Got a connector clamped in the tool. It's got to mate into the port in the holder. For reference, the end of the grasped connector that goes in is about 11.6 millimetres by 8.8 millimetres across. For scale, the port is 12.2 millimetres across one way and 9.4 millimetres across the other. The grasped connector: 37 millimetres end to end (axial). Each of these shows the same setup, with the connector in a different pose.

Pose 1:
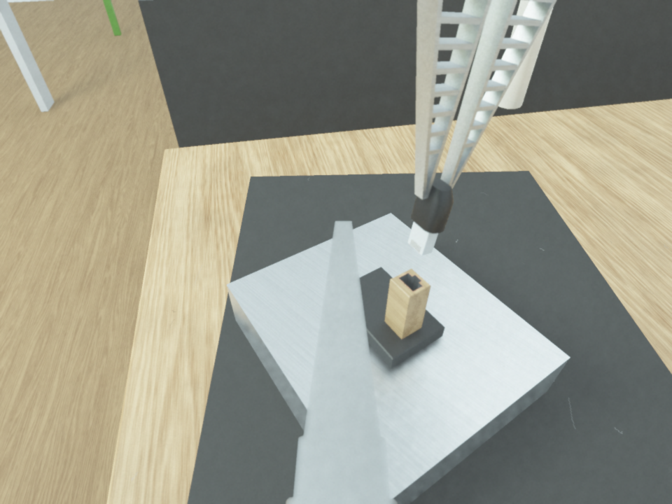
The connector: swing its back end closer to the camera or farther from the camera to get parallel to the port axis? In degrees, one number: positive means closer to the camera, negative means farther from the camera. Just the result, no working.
7
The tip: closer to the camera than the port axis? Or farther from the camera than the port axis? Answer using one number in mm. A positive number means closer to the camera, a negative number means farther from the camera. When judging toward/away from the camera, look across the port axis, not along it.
1
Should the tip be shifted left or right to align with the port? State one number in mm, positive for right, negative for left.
-1
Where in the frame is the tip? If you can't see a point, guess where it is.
[419, 248]
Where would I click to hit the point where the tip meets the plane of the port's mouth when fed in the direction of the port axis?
[412, 283]

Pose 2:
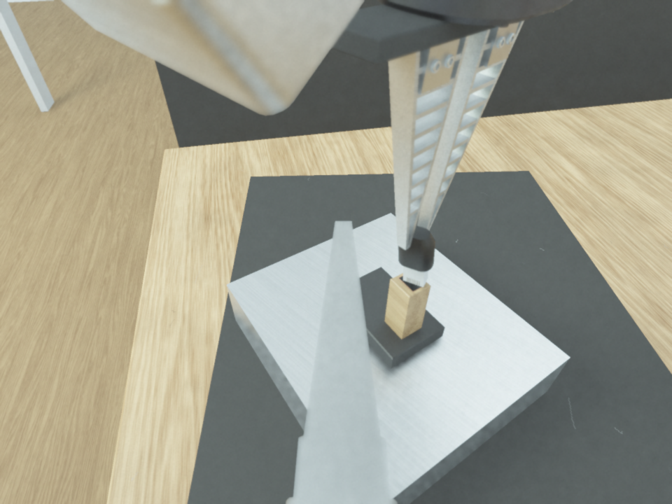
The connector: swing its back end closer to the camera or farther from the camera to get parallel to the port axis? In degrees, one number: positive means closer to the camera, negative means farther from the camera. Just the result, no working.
-6
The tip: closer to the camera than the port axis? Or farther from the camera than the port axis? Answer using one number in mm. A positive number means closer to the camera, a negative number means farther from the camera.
1
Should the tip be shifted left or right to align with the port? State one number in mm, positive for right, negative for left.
-2
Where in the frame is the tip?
[415, 279]
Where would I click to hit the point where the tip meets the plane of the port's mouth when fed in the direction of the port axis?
[414, 283]

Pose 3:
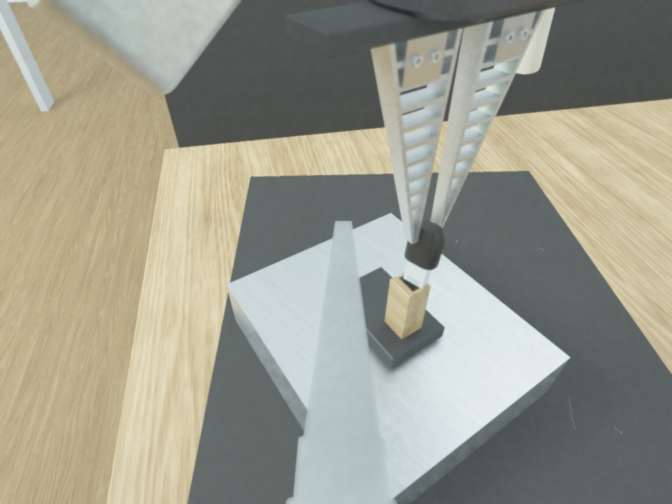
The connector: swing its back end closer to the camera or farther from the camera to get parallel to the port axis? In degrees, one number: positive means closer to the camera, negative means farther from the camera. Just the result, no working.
3
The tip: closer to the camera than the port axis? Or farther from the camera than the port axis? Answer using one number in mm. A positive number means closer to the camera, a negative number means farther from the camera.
2
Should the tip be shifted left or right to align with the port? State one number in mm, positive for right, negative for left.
-3
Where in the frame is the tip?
[415, 280]
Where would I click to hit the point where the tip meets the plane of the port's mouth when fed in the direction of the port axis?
[414, 285]

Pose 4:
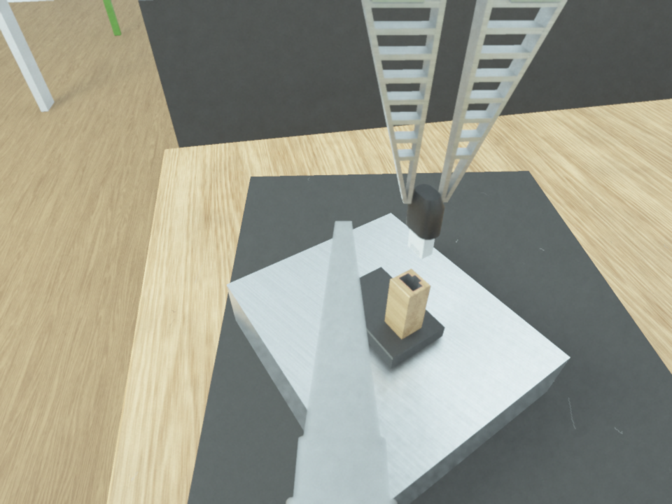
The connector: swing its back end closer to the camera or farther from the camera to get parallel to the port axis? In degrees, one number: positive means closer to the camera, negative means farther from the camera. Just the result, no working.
-3
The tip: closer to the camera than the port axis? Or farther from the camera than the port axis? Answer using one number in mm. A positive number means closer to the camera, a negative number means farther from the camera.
1
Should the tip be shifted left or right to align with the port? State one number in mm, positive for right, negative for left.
-2
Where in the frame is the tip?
[419, 250]
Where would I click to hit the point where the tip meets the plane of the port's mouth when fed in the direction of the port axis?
[413, 284]

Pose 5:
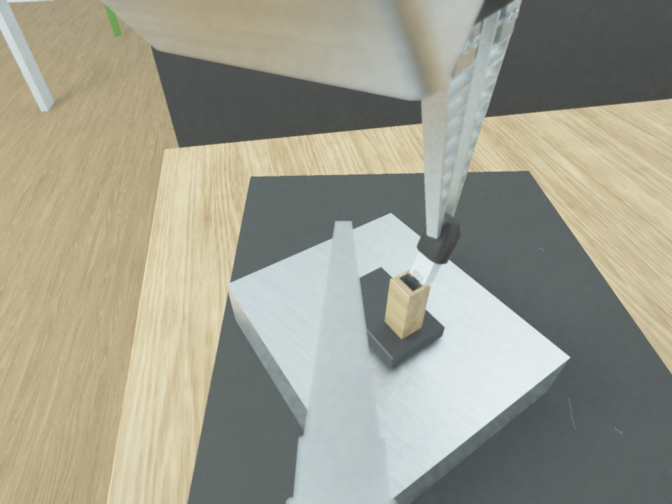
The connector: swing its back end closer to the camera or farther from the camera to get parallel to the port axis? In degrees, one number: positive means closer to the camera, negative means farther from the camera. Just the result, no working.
16
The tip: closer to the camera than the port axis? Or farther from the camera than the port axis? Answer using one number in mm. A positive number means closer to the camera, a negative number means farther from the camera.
4
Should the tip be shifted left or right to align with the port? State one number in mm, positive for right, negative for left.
-5
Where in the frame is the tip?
[420, 278]
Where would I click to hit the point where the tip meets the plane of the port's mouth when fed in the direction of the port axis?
[418, 289]

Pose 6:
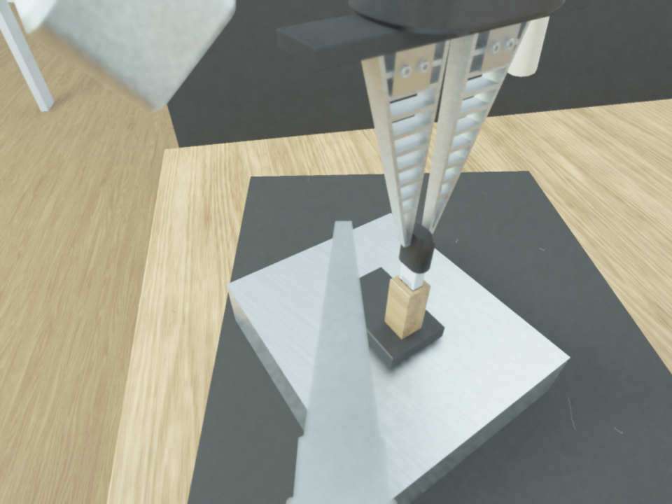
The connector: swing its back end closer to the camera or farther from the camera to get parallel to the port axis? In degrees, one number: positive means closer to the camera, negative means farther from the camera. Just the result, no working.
0
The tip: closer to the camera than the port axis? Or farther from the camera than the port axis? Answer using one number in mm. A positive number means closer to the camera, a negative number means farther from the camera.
0
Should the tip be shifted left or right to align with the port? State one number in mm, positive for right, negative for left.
0
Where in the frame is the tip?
[410, 281]
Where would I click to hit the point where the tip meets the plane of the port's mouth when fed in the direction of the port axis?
[410, 282]

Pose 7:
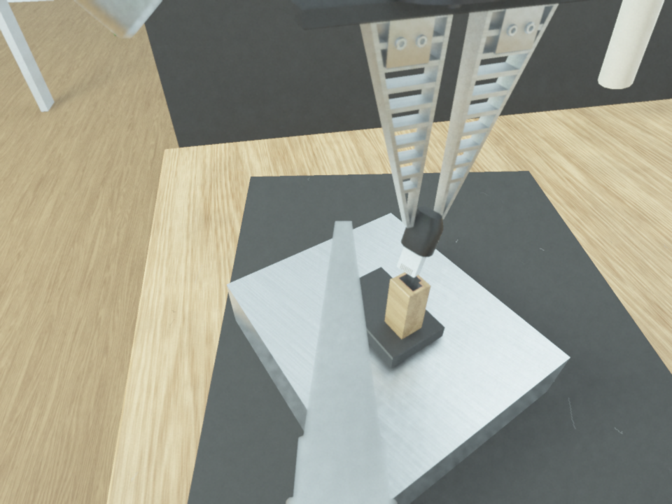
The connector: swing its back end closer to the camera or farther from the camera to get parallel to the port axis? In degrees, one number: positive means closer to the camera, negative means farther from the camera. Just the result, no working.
12
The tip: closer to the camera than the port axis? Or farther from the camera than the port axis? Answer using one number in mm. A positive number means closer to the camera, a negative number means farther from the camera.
-2
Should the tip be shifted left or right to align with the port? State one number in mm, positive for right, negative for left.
2
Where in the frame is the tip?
[408, 270]
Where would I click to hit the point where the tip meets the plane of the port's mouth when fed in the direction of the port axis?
[406, 278]

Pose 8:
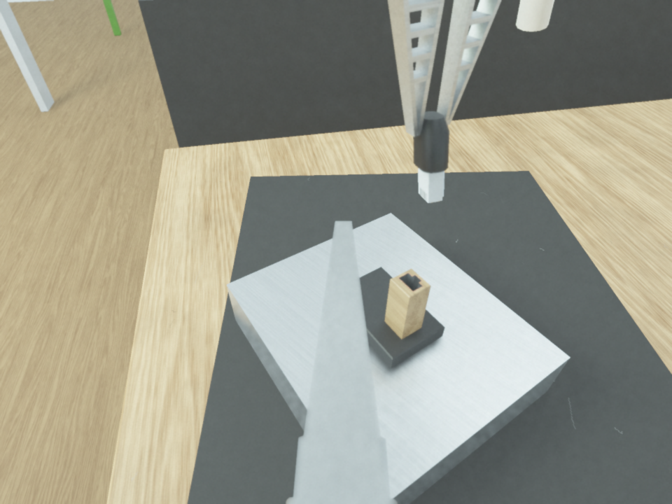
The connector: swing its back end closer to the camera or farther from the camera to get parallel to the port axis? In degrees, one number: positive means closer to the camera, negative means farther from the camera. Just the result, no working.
9
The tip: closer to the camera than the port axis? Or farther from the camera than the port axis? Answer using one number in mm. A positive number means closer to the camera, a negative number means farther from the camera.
2
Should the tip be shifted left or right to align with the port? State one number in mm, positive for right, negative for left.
-2
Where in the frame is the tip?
[430, 197]
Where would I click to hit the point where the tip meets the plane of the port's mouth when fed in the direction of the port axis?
[413, 284]
